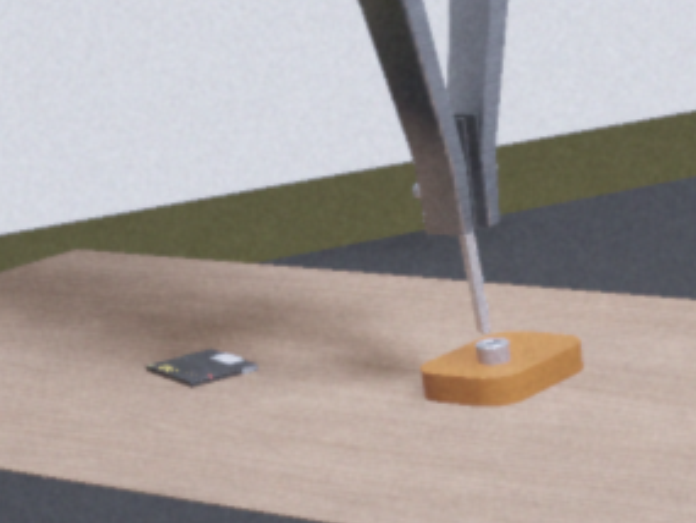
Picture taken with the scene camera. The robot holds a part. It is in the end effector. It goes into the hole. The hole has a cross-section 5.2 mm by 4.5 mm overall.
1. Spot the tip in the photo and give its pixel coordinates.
[484, 330]
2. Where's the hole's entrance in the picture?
[491, 342]
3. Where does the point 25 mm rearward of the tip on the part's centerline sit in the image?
[469, 252]
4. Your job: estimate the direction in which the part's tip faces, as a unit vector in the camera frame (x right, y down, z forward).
[0.13, 0.91, 0.38]
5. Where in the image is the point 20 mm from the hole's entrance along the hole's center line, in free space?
[484, 278]
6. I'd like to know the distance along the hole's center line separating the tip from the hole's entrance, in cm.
0.33 cm
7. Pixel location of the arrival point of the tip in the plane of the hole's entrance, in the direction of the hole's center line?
[485, 341]
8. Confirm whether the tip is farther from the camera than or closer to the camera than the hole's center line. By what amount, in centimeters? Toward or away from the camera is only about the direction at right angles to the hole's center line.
Unclear from this view: probably between 0.40 cm closer and 0.90 cm farther. A closer look or another angle would help.
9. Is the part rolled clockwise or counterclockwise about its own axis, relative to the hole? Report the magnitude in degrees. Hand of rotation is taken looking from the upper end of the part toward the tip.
Unclear from this view: probably between 21° clockwise and 52° counterclockwise. A closer look or another angle would help.
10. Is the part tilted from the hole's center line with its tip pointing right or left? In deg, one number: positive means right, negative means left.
4
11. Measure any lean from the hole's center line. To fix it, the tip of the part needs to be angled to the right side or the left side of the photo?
It needs to be angled to the left side.
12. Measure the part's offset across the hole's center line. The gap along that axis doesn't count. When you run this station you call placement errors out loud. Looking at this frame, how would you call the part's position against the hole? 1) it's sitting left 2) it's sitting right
1
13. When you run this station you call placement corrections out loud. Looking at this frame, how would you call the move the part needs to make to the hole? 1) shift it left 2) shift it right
2
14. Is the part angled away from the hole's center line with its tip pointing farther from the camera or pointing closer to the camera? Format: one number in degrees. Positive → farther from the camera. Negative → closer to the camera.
5
